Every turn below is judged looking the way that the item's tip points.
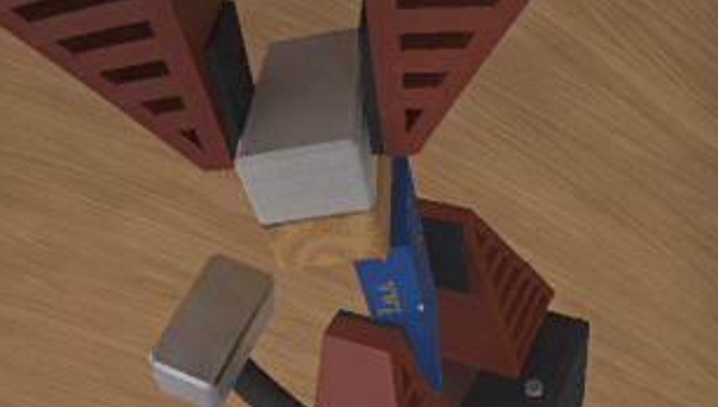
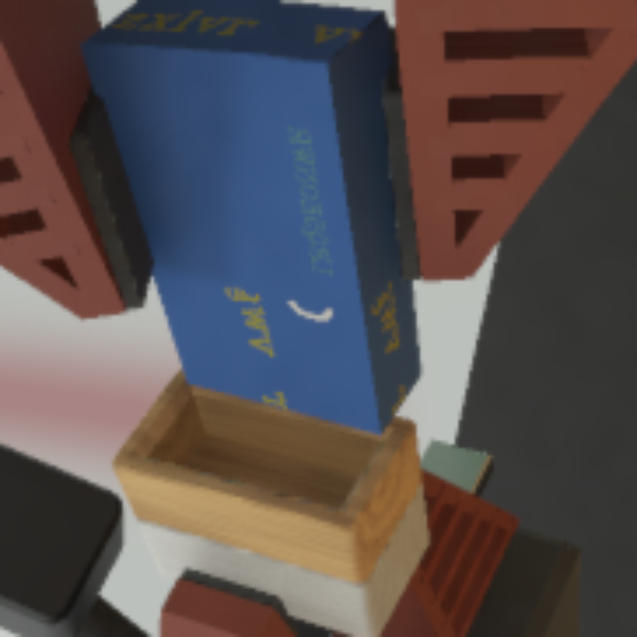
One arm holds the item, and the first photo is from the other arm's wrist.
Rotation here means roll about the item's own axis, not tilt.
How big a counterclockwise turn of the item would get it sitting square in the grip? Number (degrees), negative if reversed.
26
